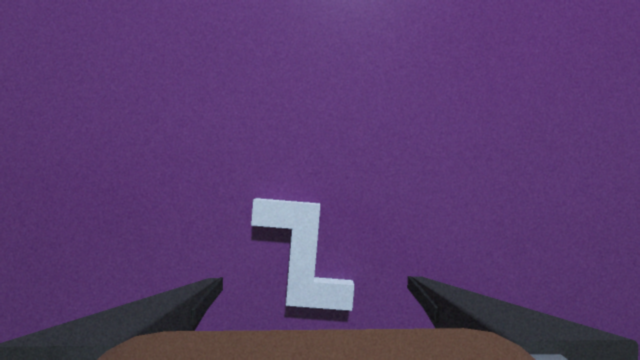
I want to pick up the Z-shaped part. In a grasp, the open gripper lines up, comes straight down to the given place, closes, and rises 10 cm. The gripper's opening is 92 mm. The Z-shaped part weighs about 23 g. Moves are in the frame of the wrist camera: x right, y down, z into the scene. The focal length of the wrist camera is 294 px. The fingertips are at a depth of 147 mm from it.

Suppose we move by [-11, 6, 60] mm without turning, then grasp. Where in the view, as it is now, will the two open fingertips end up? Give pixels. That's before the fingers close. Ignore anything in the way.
[236, 261] and [366, 260]

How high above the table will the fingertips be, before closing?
20 mm

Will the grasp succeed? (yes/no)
no
